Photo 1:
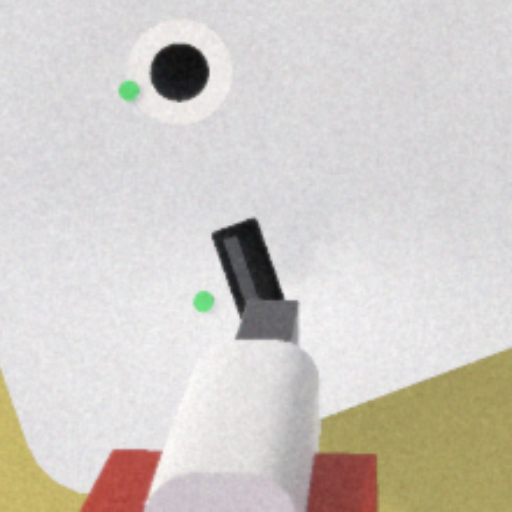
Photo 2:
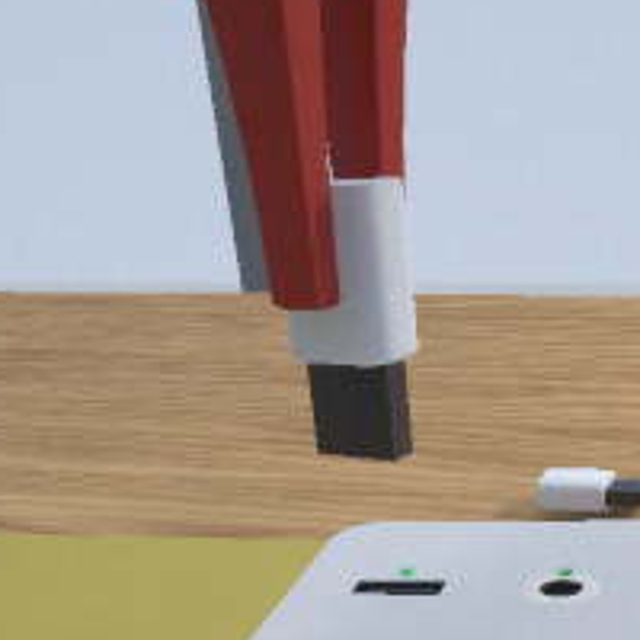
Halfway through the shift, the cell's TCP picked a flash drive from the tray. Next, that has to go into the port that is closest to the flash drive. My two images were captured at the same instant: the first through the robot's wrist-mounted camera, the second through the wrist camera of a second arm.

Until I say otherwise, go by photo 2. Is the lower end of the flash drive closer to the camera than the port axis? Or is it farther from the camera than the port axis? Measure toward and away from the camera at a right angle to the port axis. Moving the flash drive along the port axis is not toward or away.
closer

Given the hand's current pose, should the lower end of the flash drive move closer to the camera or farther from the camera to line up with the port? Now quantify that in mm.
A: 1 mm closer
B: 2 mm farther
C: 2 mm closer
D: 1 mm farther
B

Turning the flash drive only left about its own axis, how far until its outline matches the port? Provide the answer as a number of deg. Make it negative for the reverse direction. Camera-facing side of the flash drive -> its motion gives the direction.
-21

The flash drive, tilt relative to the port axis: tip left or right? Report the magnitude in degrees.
1 degree left

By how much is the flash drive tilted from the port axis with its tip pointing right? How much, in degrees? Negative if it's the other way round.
-1

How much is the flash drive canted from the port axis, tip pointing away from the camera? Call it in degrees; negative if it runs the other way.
-2

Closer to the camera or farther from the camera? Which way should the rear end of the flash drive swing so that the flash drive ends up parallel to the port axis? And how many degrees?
2 degrees closer
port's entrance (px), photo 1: [253, 282]
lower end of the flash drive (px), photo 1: [271, 369]
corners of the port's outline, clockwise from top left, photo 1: [209, 232], [256, 216], [297, 332], [250, 349]
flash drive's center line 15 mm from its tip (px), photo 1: [251, 457]
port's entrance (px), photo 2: [398, 587]
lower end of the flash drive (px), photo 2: [365, 454]
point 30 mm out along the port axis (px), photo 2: [373, 362]
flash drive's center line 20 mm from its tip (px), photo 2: [347, 288]
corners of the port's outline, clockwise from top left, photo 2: [359, 580], [446, 580], [439, 594], [349, 594]
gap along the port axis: 19 mm
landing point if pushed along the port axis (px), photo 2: [382, 595]
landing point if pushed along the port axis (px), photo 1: [284, 288]

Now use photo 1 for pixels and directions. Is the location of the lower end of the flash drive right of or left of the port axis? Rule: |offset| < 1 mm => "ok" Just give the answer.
right

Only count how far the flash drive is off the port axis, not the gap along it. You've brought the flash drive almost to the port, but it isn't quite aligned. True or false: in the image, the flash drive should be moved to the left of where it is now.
True

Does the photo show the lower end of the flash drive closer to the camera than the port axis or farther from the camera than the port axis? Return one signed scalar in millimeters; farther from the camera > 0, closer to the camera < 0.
0
